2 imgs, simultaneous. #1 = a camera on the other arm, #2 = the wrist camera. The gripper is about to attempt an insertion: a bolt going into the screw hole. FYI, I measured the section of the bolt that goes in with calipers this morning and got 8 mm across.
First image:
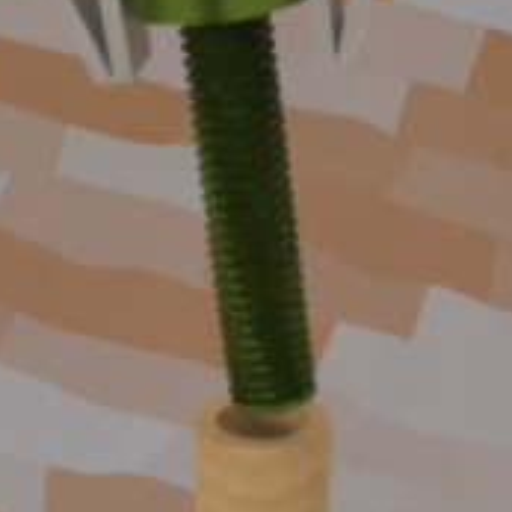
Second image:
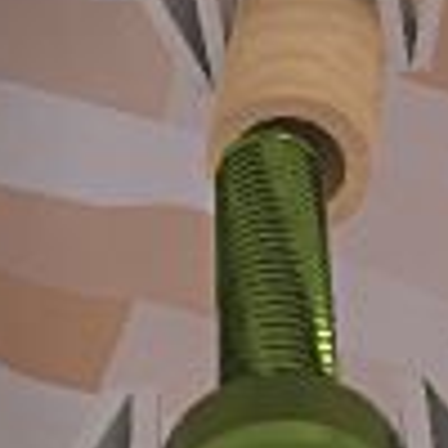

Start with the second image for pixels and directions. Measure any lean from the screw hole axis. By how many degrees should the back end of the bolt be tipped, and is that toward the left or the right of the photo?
6.6°, toward the left.
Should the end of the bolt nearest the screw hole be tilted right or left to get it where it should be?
right
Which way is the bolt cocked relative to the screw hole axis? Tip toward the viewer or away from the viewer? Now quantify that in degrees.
1.8° away
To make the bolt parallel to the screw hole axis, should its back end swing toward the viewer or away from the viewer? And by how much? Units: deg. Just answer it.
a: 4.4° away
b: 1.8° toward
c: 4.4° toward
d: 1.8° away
d
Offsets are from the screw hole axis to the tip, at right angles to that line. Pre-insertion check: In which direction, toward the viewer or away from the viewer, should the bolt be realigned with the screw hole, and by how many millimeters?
Away from the viewer, 0.6 mm
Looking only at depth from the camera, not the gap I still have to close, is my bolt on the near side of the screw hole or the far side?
It's on the near side.
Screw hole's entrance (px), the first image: (262,419)
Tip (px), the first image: (273,396)
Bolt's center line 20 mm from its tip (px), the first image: (245,182)
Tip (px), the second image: (268,175)
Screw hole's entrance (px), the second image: (288,166)
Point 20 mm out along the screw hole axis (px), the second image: (261,322)
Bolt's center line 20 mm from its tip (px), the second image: (275,332)
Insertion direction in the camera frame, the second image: [0.11, -0.55, 0.82]
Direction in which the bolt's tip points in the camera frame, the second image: [-0.01, -0.55, 0.84]
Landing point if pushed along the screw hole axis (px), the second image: (272,155)
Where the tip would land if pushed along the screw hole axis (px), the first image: (273,424)
